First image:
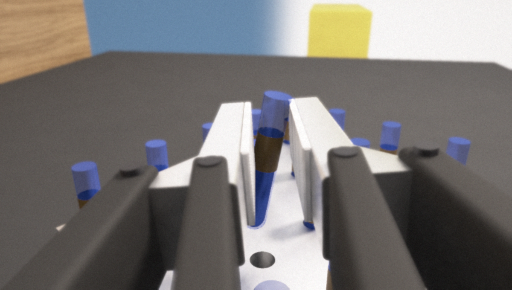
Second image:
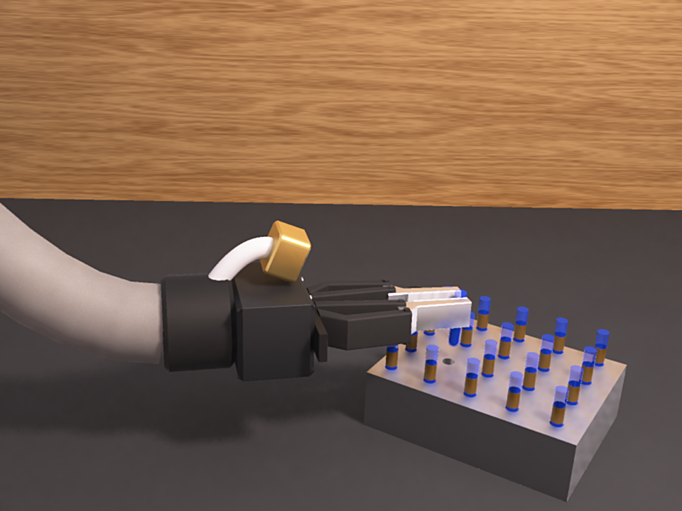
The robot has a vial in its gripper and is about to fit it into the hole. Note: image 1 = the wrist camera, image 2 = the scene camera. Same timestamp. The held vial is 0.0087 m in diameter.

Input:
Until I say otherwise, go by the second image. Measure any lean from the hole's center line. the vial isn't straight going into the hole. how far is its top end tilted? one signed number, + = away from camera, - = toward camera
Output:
-9°
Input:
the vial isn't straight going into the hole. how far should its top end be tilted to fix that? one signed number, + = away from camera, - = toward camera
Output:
+9°
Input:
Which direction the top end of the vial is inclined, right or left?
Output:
It is inclined to the right.
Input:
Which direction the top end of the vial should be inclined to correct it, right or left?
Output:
It should be inclined to the left.
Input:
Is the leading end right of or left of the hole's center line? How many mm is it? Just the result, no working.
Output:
2.3 mm right
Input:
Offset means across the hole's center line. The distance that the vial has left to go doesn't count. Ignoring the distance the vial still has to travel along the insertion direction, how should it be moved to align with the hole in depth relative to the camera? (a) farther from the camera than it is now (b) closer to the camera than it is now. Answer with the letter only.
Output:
b
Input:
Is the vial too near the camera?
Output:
No
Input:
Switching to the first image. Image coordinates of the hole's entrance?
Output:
[262, 259]
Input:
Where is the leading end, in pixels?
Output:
[252, 226]
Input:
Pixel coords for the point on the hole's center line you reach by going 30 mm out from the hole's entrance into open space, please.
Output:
[263, 185]
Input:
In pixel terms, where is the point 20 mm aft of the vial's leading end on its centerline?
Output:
[262, 178]
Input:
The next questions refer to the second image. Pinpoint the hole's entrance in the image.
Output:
[448, 361]
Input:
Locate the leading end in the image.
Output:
[452, 345]
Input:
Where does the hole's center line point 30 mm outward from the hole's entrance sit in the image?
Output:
[451, 326]
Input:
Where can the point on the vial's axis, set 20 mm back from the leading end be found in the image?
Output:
[456, 324]
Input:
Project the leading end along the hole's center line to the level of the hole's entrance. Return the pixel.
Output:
[451, 358]
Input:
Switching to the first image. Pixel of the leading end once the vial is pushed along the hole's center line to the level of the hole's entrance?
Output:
[252, 252]
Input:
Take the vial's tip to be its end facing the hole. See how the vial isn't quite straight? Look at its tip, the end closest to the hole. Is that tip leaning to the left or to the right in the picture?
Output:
Left
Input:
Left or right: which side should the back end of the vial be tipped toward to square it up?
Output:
Left
